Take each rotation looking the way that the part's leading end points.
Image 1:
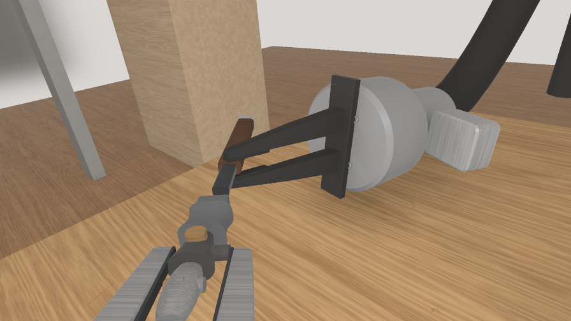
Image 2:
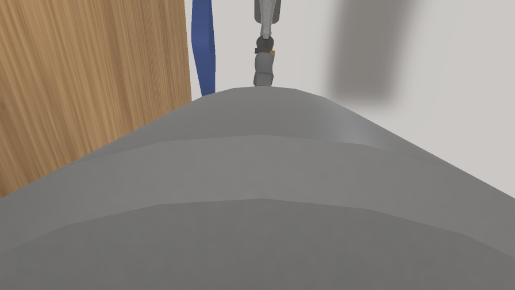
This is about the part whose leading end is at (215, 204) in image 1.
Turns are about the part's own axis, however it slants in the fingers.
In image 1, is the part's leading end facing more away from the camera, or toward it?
Away
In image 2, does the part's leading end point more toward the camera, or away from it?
Toward
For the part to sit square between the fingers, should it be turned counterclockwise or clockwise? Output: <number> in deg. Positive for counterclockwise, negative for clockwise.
-5
